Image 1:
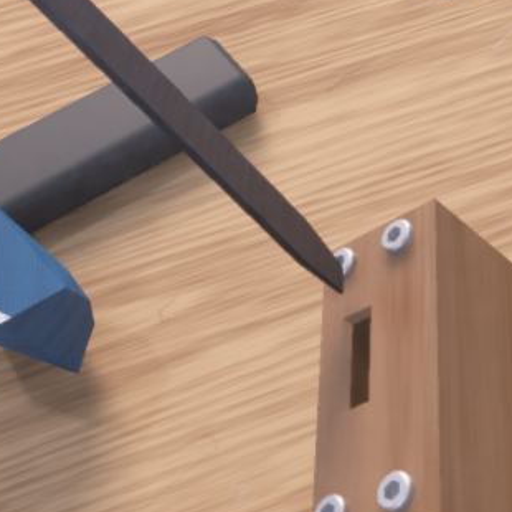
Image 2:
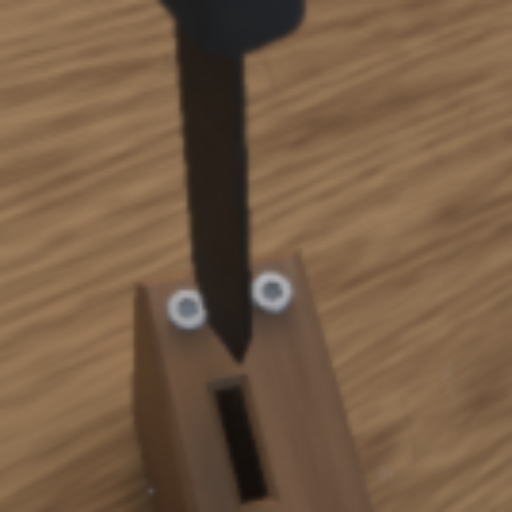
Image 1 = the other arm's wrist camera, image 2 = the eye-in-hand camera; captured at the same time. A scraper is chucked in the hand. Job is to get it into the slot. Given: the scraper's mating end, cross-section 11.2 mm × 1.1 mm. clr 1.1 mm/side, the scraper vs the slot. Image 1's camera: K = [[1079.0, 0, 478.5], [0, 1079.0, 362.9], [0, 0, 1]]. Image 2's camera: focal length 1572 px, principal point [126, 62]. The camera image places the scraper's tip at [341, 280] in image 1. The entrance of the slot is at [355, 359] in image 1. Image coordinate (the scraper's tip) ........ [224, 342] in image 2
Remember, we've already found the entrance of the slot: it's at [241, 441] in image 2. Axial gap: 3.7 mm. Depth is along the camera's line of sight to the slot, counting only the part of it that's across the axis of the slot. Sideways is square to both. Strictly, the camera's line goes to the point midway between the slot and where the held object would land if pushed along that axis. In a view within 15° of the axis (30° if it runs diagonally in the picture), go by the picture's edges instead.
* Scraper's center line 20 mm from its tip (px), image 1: [237, 176]
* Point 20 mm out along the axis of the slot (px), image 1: [245, 291]
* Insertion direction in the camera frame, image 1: [0.59, 0.41, 0.70]
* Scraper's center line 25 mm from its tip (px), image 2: [217, 209]
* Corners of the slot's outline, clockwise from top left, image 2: [214, 388], [241, 382], [270, 496], [242, 502]
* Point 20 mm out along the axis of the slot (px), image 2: [255, 391]
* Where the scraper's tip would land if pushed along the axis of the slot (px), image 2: [222, 352]
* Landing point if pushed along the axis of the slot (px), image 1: [359, 292]
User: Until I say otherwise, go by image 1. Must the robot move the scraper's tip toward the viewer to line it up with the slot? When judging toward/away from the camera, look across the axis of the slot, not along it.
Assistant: Yes
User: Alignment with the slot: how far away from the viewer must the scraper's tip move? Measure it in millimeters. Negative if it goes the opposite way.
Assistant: -7.3
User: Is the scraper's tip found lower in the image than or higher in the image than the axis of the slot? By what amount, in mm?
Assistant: 7.9 mm higher
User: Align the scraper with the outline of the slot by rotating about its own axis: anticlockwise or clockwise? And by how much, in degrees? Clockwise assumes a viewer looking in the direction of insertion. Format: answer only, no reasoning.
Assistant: 18° clockwise
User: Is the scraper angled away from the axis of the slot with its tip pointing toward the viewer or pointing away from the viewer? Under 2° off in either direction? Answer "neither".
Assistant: Toward
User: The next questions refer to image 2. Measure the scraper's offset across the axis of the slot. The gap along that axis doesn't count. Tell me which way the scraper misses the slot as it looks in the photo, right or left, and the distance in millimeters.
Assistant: Left, 4.4 millimeters
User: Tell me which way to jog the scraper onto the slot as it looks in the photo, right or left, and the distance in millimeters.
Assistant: Right, 4.4 millimeters
